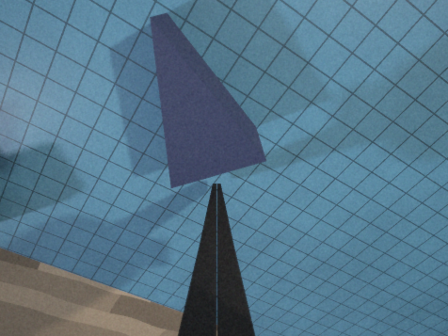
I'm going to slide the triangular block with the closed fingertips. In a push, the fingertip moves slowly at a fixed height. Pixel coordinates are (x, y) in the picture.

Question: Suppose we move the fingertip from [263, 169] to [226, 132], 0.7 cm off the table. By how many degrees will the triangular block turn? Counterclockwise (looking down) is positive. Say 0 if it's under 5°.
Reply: 0
